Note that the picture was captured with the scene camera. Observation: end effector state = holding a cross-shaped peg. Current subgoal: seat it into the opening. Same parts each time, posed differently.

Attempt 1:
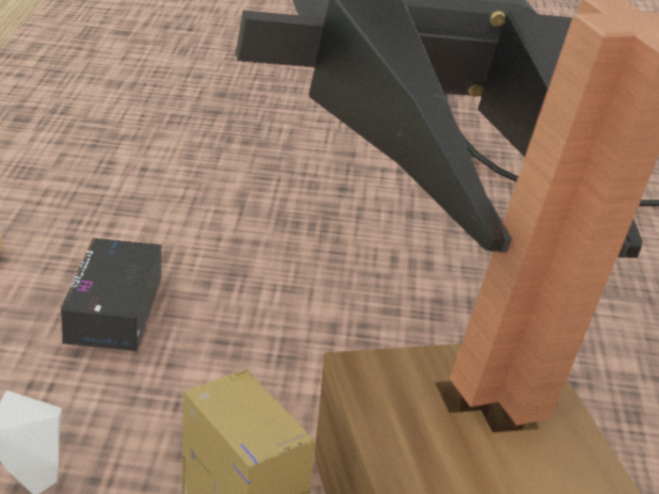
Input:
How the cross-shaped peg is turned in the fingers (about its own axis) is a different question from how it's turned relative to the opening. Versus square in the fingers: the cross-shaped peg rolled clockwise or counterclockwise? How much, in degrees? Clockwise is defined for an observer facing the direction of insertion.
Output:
Counterclockwise, 13°

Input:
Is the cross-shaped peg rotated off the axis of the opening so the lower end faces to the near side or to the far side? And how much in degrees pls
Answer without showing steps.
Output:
Far side, 1°

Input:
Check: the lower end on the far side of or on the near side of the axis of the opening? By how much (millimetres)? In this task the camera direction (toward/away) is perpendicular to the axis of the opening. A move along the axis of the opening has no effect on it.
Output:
Near side, 1.5 mm
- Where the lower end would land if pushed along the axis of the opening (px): (501, 398)

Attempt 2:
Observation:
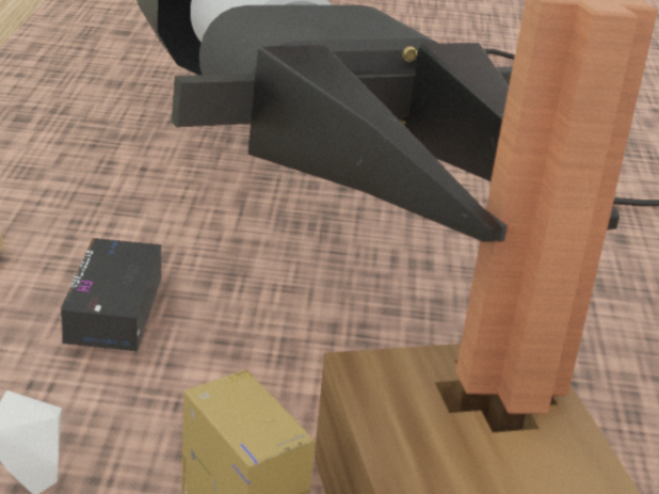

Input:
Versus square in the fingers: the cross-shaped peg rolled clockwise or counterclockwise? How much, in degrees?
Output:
Clockwise, 17°

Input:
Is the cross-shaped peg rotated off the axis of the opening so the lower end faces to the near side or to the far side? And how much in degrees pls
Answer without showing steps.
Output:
Near side, 7°

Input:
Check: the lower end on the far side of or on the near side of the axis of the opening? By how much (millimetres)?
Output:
Far side, 2.7 mm
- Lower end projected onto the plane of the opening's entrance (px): (509, 390)

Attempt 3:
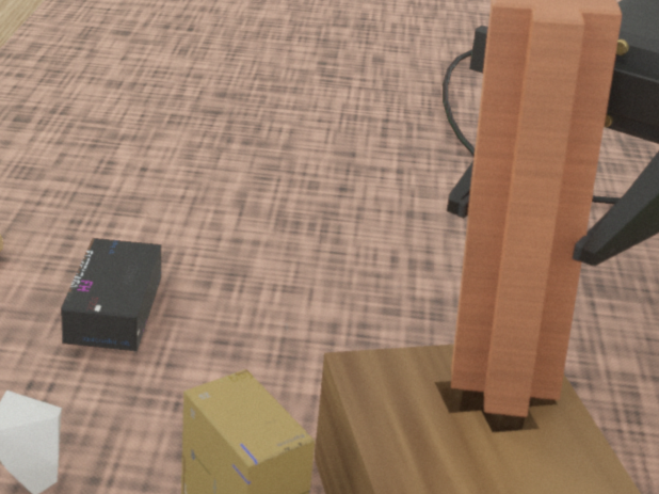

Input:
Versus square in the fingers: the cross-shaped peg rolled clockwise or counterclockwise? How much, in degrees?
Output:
Counterclockwise, 27°

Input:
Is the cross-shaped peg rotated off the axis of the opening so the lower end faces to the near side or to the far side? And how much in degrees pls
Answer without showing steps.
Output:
Near side, 1°

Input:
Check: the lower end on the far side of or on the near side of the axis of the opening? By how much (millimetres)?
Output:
Far side, 1.0 mm
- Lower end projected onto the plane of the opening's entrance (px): (502, 392)

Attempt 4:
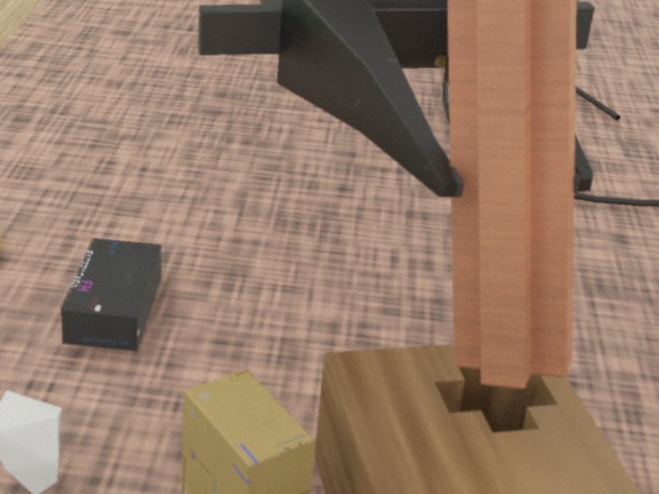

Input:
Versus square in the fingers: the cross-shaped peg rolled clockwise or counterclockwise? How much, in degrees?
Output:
Clockwise, 32°

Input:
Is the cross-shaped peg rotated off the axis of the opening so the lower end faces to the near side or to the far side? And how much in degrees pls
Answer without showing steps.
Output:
Near side, 11°

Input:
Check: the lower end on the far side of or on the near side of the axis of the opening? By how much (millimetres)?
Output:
Near side, 6.6 mm
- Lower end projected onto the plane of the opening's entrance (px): (504, 410)

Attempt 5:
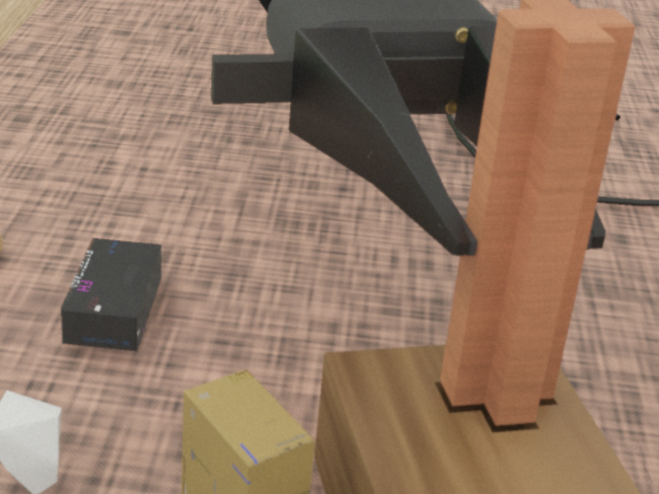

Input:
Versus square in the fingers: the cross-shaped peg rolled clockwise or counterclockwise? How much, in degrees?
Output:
0°

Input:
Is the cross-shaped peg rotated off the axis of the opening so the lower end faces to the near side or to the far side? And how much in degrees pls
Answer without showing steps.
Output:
0°

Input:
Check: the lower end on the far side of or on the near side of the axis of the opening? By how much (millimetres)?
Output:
0.0 mm
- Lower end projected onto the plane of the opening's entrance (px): (495, 393)

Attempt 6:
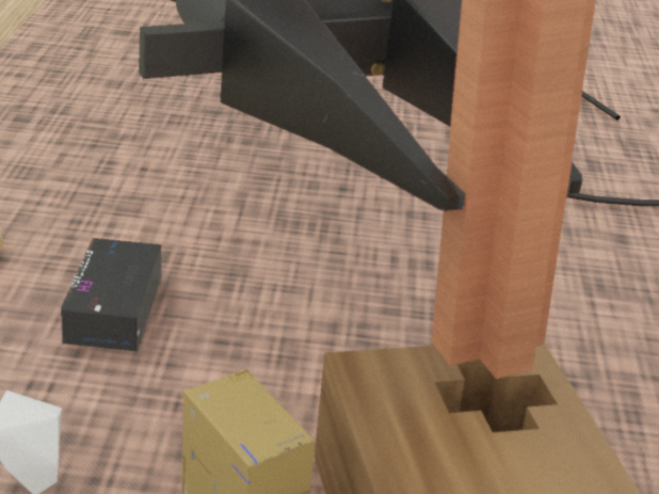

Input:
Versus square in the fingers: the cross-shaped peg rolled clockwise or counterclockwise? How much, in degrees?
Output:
Clockwise, 2°

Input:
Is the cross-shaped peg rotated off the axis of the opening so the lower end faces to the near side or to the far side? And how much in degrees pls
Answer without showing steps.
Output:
Far side, 1°

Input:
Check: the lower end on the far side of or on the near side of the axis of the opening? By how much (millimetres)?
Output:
Far side, 4.2 mm
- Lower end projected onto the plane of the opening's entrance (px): (481, 380)
